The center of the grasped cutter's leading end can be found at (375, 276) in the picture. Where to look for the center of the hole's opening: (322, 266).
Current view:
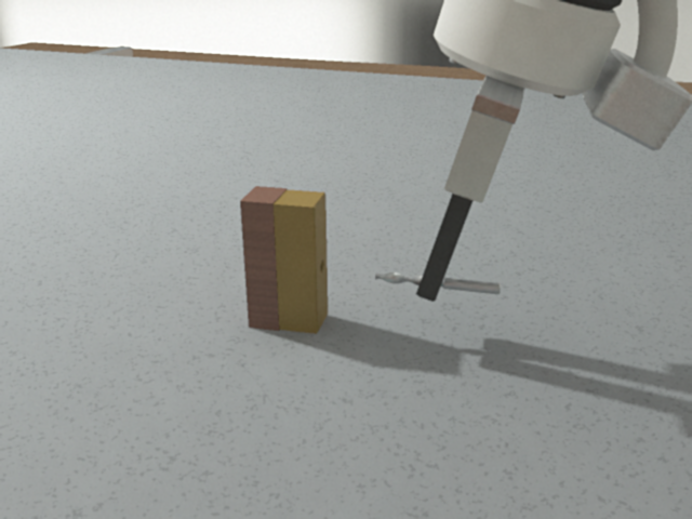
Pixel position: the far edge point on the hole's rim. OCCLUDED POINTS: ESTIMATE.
(323, 266)

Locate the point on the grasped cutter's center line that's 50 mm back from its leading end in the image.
(483, 287)

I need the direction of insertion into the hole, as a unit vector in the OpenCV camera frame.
[-0.97, -0.09, 0.21]

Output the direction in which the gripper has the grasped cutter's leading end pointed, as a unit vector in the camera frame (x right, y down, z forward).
[-0.98, -0.10, 0.18]

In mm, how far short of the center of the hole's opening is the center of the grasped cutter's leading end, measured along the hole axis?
26.4 mm

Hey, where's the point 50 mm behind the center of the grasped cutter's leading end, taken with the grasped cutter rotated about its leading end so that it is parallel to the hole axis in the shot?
(483, 286)

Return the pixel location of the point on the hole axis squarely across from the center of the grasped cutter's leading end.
(376, 271)

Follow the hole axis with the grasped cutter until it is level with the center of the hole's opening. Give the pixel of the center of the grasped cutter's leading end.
(321, 270)

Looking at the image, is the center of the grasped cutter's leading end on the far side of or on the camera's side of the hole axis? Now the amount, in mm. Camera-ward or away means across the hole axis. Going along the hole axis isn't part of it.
Camera's side, 1.3 mm

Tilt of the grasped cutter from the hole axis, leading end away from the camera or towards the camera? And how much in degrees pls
Towards, 2 degrees

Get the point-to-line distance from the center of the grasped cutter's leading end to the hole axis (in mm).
2.5 mm
